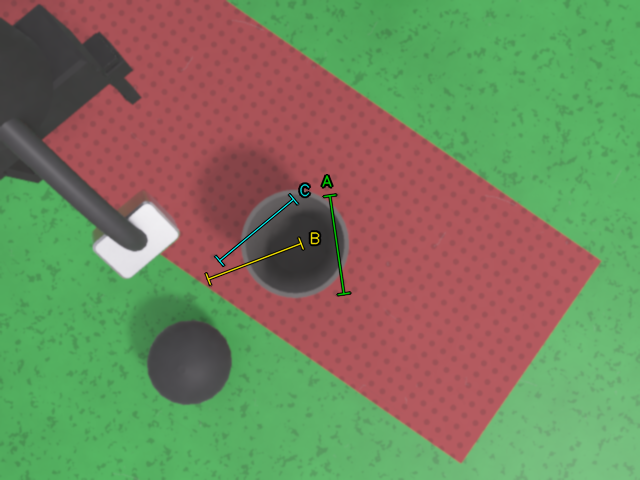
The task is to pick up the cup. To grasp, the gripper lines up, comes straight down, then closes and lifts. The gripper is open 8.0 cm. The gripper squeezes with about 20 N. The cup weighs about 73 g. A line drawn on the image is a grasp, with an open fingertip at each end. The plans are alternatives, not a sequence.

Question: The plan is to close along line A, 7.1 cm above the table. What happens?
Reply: It slips out as the fingers close.

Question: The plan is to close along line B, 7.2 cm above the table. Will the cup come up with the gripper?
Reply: Yes.
